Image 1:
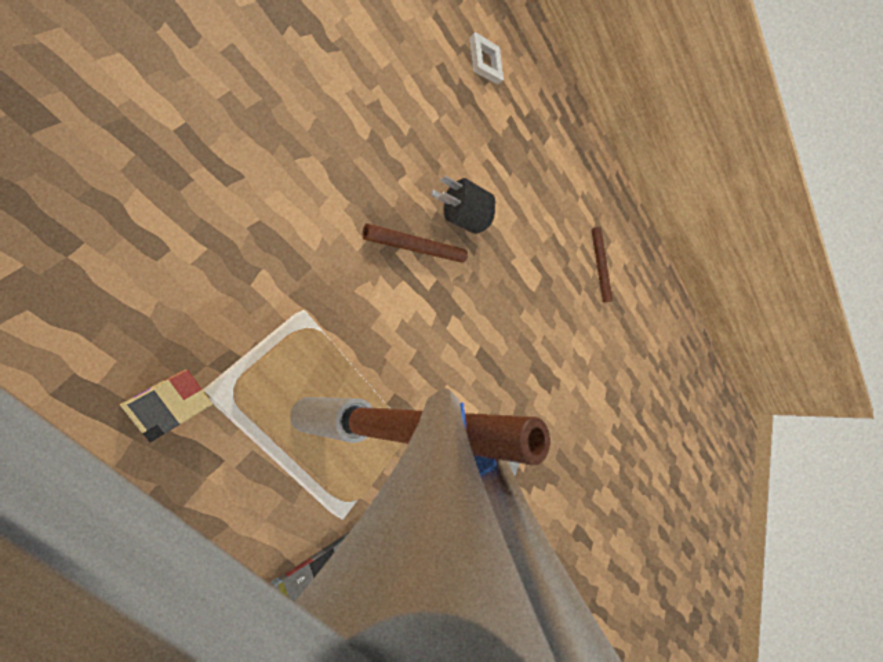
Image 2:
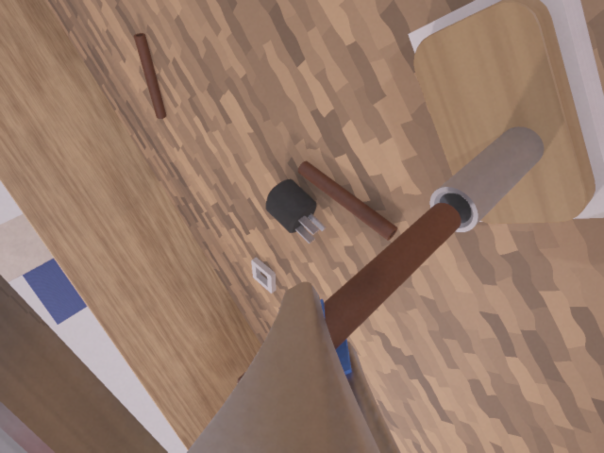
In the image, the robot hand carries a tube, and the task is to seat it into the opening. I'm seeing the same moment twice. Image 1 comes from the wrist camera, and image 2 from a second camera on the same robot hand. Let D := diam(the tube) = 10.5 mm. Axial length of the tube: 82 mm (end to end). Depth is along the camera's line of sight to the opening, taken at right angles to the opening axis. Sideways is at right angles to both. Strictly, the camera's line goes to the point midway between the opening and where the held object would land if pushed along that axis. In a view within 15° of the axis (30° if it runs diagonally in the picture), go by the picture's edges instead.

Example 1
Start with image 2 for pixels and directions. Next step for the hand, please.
It's lined up and straight, so slide it straight in.
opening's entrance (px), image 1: [356, 420]
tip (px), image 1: [361, 421]
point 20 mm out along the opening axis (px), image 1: [382, 423]
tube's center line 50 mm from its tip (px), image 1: [446, 430]
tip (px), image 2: [445, 217]
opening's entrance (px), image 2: [452, 210]
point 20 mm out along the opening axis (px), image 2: [418, 242]
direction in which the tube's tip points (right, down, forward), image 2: [0.70, -0.50, 0.51]
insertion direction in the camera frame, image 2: [0.70, -0.50, 0.51]
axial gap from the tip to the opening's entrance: 4.7 mm
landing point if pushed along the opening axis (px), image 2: [453, 210]
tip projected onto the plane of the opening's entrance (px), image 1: [356, 420]
